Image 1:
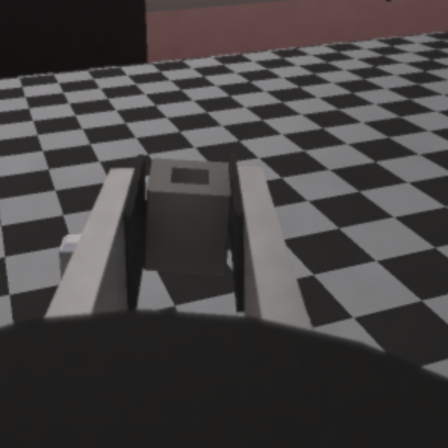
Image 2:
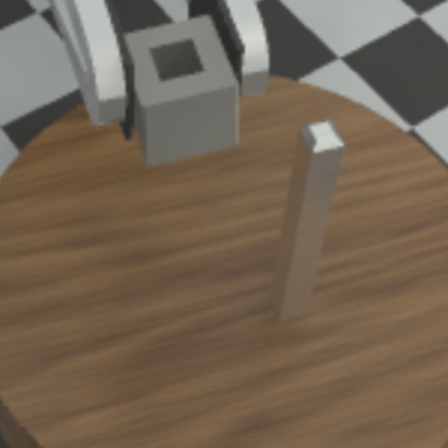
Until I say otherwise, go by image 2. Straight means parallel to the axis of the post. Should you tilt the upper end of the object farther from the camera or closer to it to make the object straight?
farther

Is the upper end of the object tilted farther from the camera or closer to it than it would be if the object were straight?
closer

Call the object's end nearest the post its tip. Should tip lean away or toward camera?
toward

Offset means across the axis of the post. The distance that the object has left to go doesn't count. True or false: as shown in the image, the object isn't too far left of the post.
False

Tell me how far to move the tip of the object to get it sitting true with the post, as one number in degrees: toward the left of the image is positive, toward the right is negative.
4.0°

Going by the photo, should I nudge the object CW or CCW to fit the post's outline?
Nudge it 2.6° CCW.

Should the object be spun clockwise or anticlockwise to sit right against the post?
anticlockwise
